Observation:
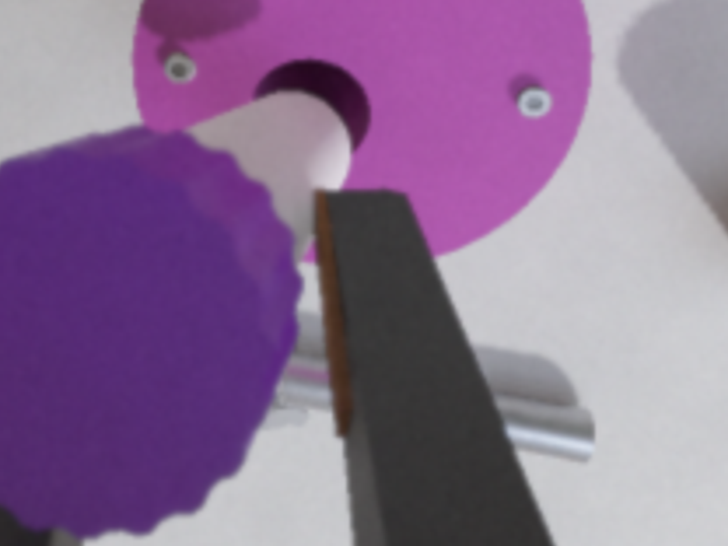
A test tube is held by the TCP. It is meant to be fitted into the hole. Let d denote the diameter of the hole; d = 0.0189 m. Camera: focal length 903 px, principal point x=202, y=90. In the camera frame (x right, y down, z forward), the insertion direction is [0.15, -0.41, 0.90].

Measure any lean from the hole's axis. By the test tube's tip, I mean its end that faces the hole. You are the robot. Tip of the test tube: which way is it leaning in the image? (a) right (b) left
a
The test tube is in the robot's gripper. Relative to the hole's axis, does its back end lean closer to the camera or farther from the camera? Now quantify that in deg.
20° closer
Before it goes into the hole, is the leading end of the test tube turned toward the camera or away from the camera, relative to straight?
away
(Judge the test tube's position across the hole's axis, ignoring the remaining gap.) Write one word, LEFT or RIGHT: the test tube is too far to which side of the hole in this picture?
LEFT
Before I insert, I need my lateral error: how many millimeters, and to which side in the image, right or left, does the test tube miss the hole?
2.1 mm, left
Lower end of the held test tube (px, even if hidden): x=290, y=150
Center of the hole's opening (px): x=309, y=114
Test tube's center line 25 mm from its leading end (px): x=262, y=176
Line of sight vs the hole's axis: 26°
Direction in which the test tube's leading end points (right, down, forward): [0.23, -0.06, 0.97]
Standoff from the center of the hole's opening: 10.8 mm
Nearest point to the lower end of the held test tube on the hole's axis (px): x=305, y=147
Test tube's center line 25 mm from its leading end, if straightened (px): x=277, y=249
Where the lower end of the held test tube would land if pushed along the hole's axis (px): x=295, y=117
